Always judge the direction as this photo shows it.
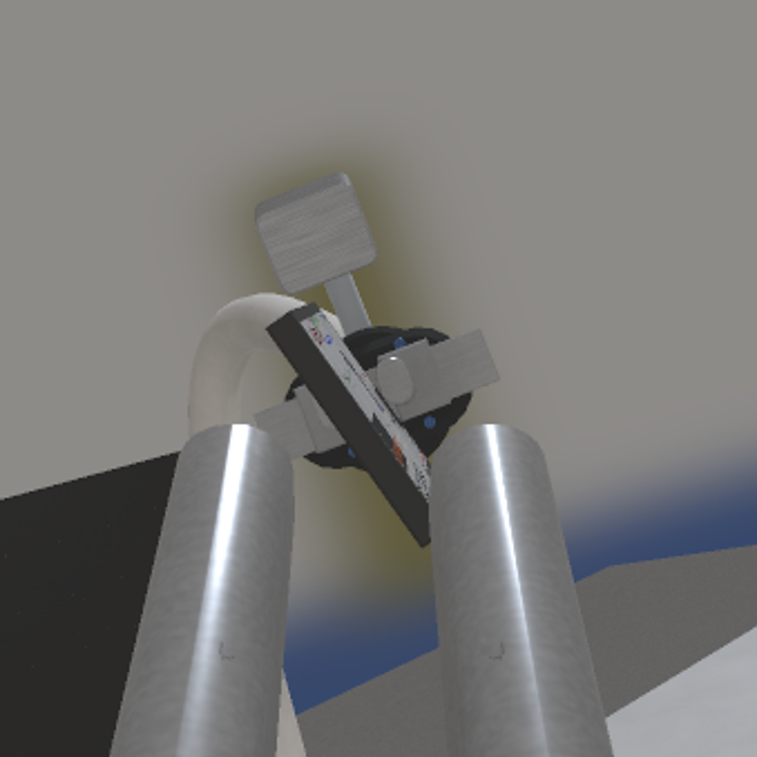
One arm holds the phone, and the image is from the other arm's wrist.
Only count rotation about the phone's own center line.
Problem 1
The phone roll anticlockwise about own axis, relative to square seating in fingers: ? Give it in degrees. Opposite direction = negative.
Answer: 15
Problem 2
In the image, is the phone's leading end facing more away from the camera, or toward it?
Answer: Toward
